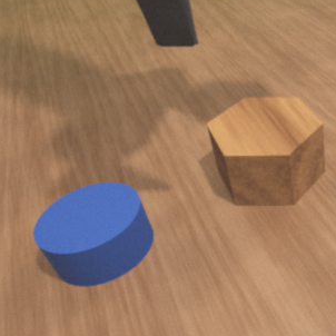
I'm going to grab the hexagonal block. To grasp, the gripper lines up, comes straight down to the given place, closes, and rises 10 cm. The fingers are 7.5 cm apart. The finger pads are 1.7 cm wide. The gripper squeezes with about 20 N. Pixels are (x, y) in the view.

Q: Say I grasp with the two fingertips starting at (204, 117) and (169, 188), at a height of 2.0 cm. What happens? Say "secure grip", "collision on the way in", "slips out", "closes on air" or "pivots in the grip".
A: closes on air
